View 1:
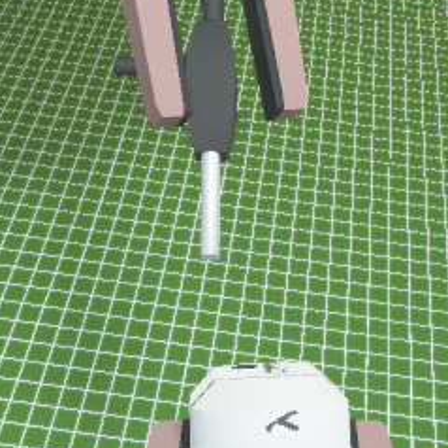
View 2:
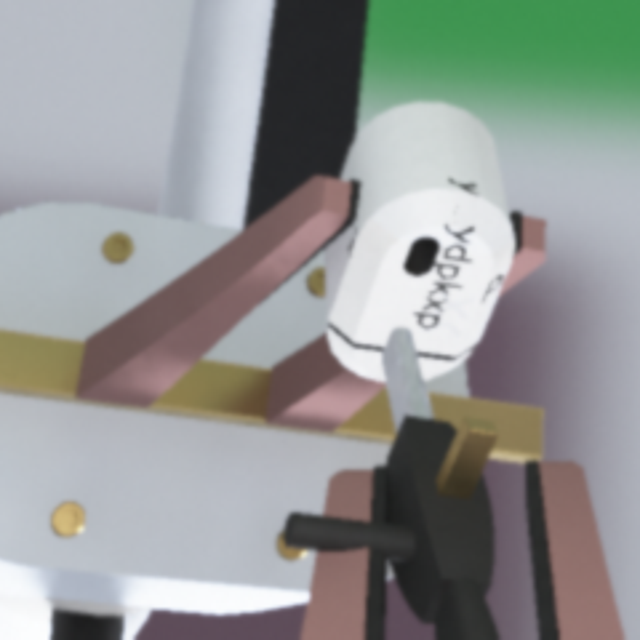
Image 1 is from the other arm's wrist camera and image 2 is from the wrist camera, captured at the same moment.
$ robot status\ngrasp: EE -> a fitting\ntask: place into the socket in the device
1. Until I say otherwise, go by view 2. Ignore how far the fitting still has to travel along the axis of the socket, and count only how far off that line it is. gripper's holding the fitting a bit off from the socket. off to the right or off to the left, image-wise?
to the left

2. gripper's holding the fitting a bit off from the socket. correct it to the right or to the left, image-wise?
to the right

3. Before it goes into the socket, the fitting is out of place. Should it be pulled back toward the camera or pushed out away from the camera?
Pushed out

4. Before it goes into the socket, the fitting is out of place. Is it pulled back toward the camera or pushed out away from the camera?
Pulled back

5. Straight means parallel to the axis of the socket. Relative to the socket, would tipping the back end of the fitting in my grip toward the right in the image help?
No

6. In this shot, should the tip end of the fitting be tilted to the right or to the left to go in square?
It should be tilted to the right.

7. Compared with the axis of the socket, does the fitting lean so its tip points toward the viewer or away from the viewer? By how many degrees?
Away, 7 degrees

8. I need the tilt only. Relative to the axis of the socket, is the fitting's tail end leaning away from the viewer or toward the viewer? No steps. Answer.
Toward

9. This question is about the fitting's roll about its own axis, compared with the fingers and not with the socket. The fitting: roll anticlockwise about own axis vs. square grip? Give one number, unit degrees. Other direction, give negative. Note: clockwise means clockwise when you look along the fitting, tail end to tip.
-22
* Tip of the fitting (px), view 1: (209, 257)
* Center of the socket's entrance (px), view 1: (244, 366)
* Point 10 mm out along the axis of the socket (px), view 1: (240, 272)
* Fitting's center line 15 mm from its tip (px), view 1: (211, 126)
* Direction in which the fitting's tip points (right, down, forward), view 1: [0.01, 0.94, -0.34]
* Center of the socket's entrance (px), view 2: (421, 256)
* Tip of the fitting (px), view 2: (396, 345)
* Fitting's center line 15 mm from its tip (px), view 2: (425, 472)
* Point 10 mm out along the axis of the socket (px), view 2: (431, 335)
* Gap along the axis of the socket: 11.8 mm
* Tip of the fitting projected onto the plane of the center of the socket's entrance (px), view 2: (387, 250)
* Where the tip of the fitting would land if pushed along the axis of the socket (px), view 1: (213, 368)
